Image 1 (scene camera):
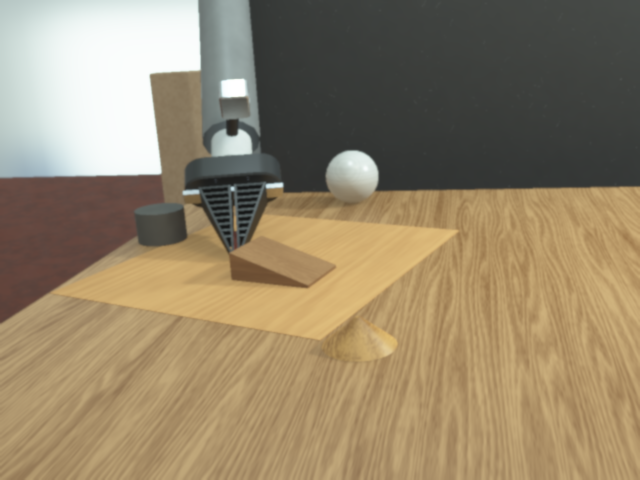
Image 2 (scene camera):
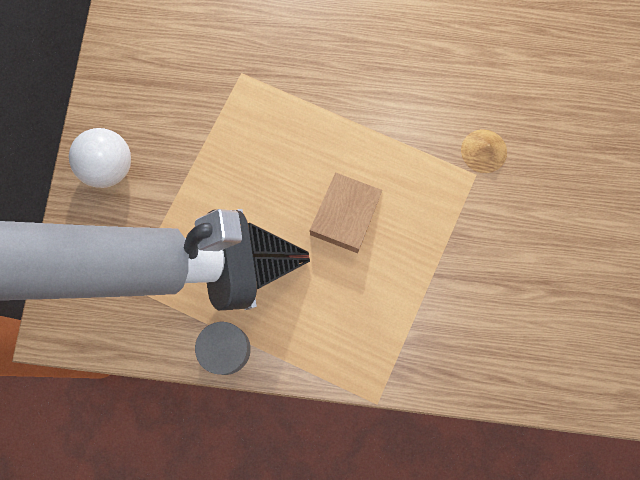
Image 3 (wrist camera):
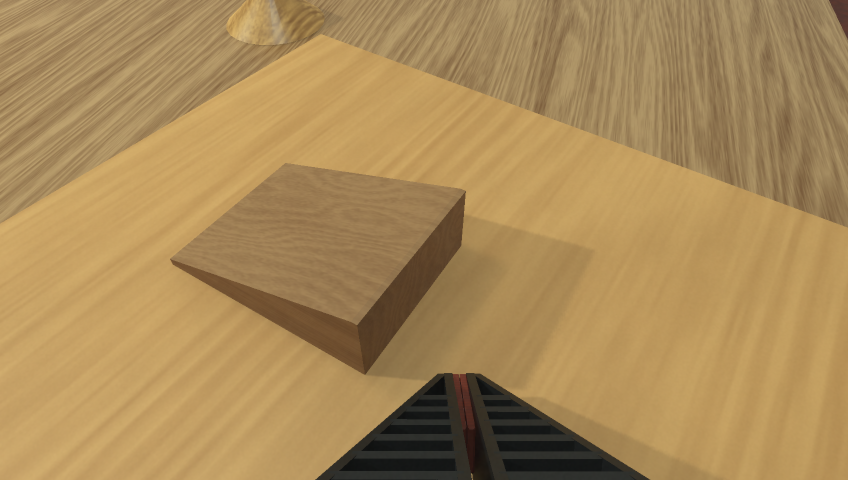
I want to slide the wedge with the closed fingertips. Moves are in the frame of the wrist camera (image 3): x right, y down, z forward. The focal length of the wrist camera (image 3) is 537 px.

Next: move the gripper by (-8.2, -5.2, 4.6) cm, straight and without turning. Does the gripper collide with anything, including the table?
Yes

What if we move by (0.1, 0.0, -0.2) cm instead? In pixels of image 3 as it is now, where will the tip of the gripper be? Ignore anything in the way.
(462, 394)

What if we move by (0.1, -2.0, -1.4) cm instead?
(464, 327)

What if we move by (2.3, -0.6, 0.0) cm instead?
(544, 370)

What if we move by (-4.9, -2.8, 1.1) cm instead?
(290, 285)
